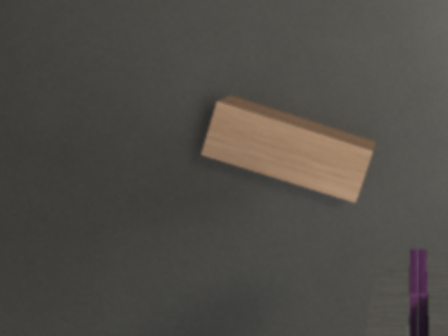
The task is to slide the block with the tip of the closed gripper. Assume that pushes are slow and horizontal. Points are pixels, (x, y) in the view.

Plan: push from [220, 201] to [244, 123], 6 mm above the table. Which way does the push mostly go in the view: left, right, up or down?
up

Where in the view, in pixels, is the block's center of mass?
[292, 147]

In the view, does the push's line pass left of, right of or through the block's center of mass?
Left of it

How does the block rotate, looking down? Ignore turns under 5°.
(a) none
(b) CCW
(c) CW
c
